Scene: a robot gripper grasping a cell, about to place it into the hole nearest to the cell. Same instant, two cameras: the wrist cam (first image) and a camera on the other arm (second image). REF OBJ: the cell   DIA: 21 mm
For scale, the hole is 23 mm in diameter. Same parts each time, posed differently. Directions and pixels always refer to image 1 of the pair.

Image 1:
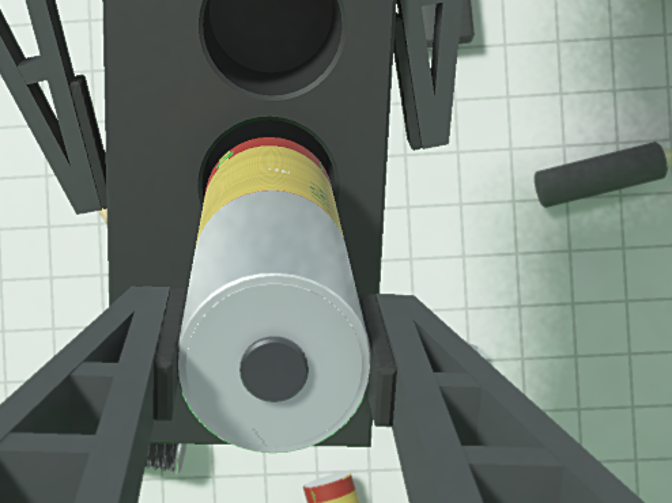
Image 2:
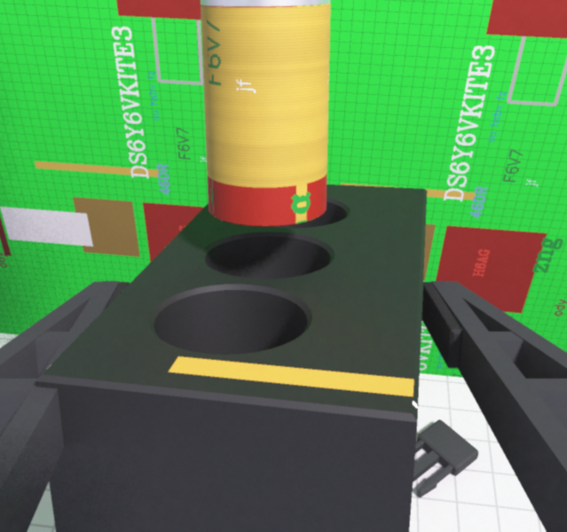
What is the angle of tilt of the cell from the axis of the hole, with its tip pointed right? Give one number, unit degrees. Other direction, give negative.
0
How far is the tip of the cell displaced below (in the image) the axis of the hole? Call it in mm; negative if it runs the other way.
0

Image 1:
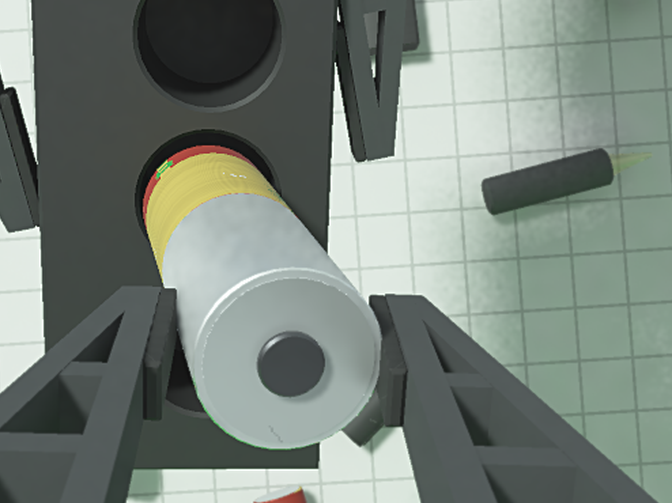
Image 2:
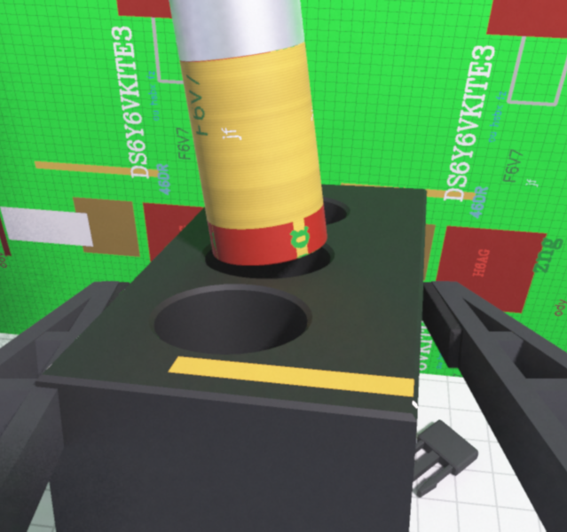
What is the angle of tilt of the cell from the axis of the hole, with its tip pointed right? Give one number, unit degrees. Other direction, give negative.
-7
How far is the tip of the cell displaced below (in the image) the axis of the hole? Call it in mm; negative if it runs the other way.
1
